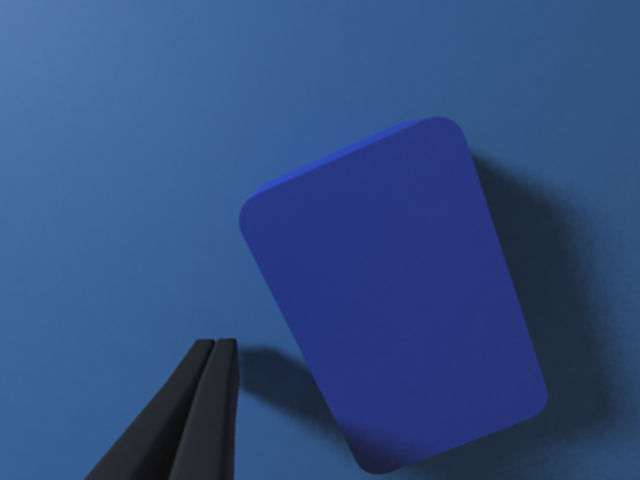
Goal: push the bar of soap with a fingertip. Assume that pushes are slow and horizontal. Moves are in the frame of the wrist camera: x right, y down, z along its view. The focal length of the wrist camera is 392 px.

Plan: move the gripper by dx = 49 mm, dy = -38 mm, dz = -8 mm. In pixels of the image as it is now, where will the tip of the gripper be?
[391, 230]

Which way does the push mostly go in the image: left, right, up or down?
right

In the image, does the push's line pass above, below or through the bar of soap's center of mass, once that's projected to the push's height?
Above it

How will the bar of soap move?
It slides, and turns clockwise by about 40° (seen from above).
